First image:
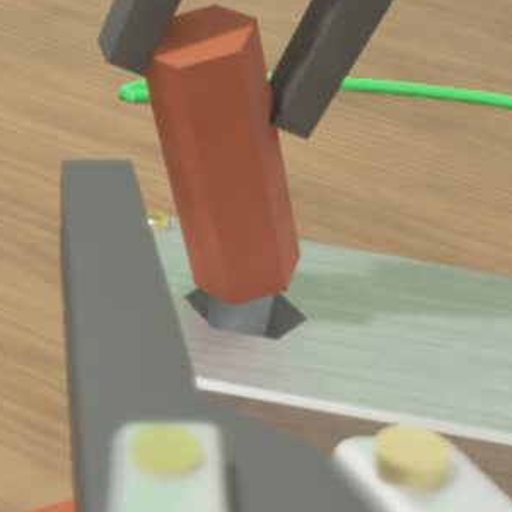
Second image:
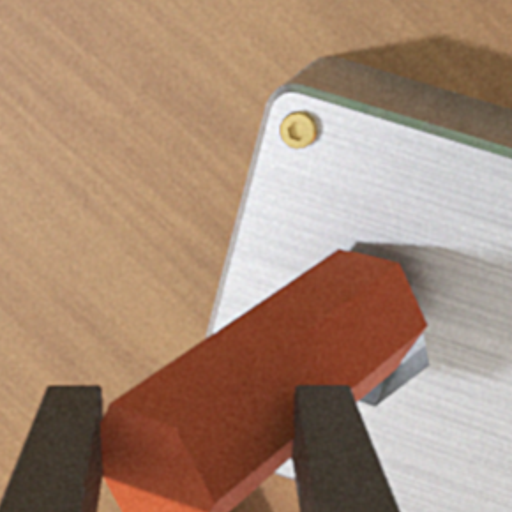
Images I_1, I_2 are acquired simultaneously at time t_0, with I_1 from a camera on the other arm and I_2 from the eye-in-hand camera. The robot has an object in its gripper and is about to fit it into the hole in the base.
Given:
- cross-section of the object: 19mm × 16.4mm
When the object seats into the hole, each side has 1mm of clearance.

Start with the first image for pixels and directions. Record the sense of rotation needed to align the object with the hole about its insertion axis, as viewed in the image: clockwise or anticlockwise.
clockwise

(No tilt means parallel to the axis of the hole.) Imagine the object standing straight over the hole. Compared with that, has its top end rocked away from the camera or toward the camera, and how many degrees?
Toward the camera, 15.3 degrees.

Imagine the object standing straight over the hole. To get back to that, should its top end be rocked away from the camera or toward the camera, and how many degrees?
Away from the camera, 15.3 degrees.

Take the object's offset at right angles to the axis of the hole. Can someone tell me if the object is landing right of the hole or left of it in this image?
It's landing left of it.

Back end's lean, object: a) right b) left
b

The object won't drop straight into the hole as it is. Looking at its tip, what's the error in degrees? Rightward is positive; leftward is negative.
+18.4°

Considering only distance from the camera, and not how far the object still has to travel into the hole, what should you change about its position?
Move it closer to the camera

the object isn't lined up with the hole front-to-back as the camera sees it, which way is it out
back, away from the camera

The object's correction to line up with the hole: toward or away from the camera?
Toward
